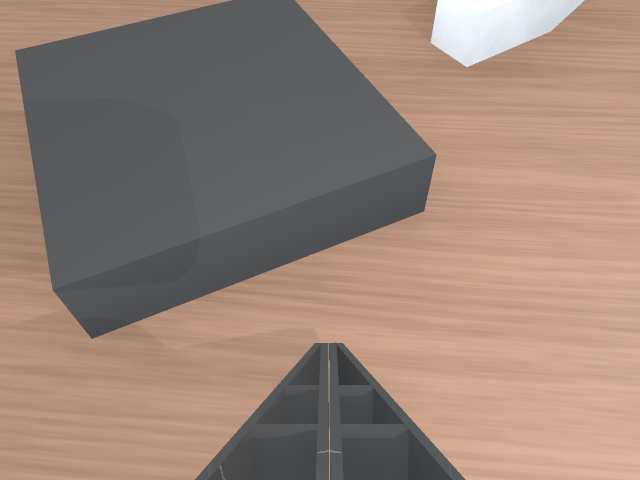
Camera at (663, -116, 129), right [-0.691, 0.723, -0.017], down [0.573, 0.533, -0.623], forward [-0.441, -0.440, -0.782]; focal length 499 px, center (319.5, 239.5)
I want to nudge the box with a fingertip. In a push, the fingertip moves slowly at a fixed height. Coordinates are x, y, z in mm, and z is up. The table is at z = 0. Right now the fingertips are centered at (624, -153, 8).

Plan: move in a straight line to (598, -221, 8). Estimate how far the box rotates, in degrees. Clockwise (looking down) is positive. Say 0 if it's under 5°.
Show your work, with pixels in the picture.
The push goes from (328, 368) to (234, 186).
In the picture, it goes mostly up.
The center of mass is at (208, 126). Projected to the push's height, it's at (210, 137).
The push's line passes through the center of mass.
Pushing up, through the center of mass, slides it with almost no turn.
Answer: 0
